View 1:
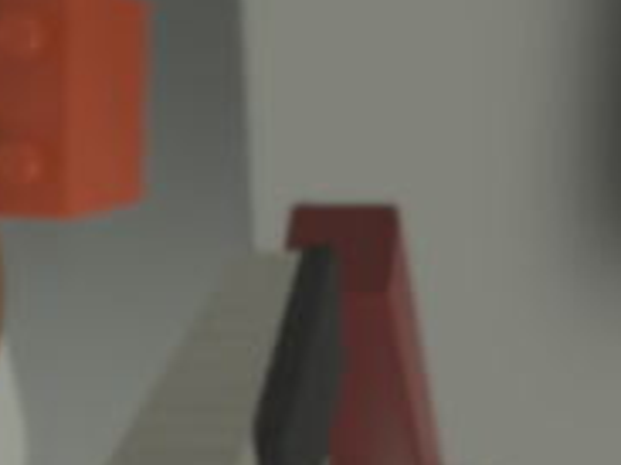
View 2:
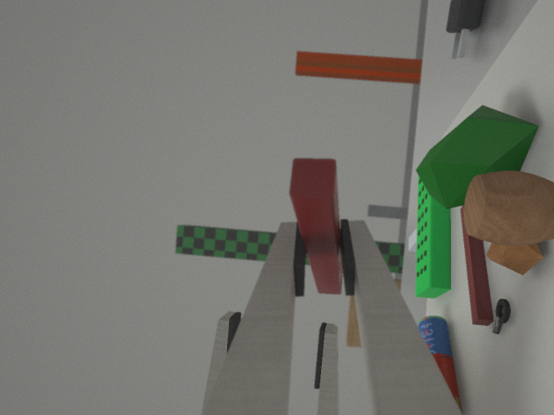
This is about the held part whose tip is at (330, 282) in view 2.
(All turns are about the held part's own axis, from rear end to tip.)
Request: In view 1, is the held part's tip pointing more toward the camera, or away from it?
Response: toward
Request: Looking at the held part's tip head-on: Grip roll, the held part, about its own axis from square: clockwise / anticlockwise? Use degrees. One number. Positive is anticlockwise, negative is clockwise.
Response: 6
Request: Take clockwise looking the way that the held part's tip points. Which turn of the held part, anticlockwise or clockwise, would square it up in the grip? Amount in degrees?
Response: anticlockwise, 6°
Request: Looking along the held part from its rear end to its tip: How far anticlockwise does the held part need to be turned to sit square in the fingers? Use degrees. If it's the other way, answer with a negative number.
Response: 6
